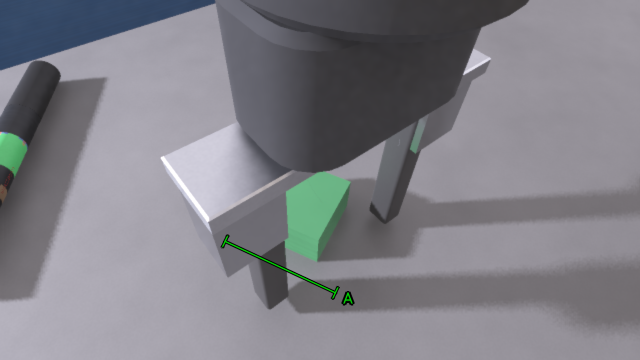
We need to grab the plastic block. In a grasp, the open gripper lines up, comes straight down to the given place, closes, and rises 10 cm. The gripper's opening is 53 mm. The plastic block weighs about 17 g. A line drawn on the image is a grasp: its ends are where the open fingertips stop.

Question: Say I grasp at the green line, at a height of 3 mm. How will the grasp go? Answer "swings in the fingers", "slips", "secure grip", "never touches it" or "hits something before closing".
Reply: never touches it
